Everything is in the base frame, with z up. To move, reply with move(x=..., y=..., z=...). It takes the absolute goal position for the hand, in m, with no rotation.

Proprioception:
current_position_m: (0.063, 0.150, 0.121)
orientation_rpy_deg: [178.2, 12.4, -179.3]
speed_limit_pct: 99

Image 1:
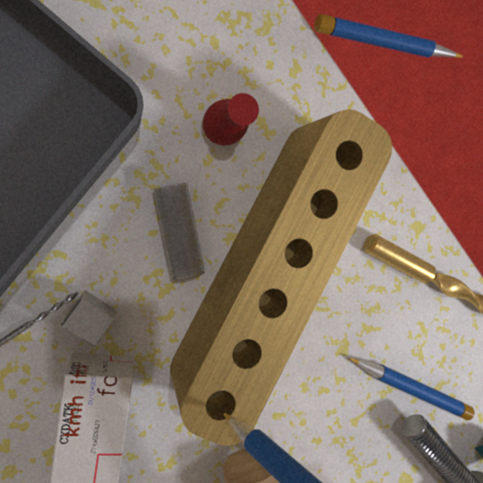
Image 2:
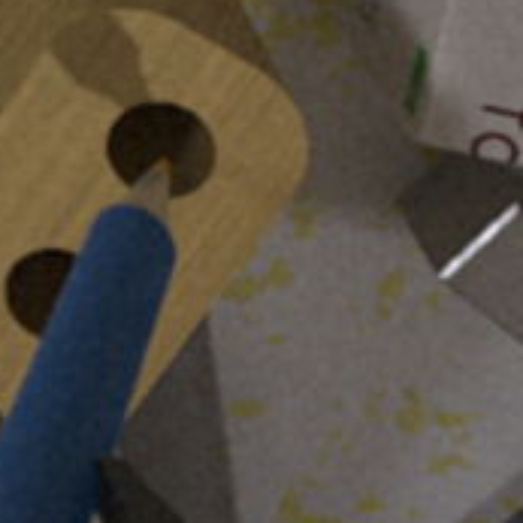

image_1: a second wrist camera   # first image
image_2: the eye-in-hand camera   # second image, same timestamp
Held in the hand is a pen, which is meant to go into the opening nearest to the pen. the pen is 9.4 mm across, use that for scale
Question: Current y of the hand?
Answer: 0.150
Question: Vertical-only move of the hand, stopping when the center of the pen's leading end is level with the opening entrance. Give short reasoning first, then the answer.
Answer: Now at (0.063, 0.150, 0.121)
Move by (0.000, 0.000, -0.005)
x: 0.063 + 0.000 = 0.063
y: 0.150 + 0.000 = 0.150
z: 0.121 - 0.005 = 0.116
Answer: move(x=0.063, y=0.150, z=0.116)
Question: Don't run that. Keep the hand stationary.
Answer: move(x=0.063, y=0.150, z=0.121)
